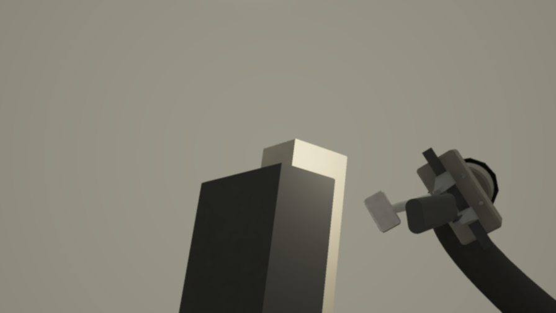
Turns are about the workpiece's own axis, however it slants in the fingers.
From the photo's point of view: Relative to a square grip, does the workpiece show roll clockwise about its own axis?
Yes
